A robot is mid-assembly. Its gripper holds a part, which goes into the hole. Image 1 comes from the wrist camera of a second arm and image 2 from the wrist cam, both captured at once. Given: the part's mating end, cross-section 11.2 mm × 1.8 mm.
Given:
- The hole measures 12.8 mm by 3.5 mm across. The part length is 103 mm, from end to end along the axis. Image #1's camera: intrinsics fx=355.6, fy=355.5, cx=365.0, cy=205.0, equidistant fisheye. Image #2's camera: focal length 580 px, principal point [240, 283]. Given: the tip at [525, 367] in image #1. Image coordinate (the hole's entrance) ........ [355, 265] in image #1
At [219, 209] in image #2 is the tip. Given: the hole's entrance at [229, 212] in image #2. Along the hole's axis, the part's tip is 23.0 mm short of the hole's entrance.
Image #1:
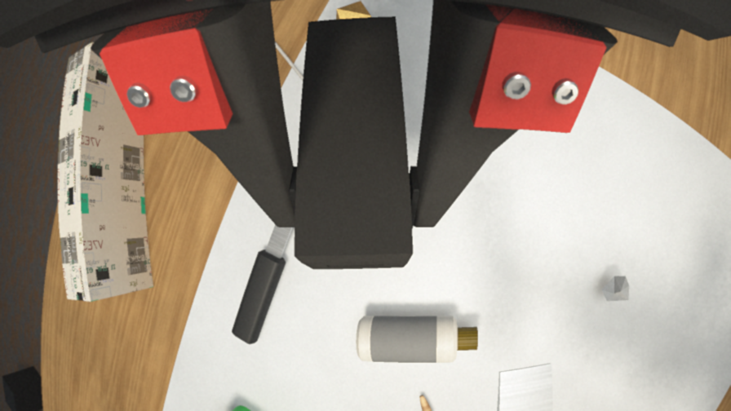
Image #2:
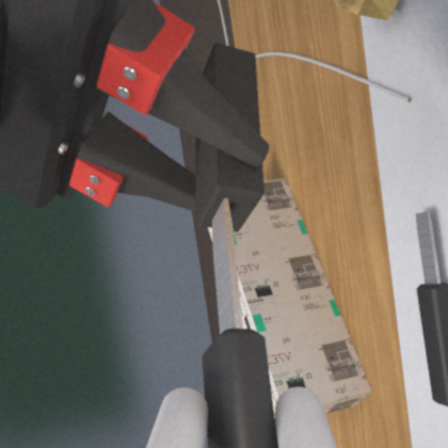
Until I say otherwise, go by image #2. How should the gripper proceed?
Swing the part's back end 3 deg left, pivoting on its tip. Move the part 2.8 mm right and 35.8 mm away from the camera. Then slide it straight in.

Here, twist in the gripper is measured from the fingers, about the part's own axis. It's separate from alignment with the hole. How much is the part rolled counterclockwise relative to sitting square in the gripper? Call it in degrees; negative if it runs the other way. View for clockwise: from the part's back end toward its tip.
-20

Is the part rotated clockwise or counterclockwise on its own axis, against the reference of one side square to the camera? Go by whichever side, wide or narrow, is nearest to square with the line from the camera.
Clockwise
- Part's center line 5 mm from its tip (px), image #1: [525, 392]
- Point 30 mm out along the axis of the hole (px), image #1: [357, 396]
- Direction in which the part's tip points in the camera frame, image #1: [-0.04, -0.97, 0.23]
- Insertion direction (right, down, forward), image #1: [-0.02, -0.96, 0.28]
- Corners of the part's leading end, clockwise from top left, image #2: [224, 198], [227, 198], [215, 220], [212, 220]
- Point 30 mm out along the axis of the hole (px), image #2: [231, 291]
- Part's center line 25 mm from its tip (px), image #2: [227, 292]
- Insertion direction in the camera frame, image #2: [-0.03, -0.89, 0.45]
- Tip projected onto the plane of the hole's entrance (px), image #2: [218, 143]
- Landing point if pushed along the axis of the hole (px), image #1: [519, 249]
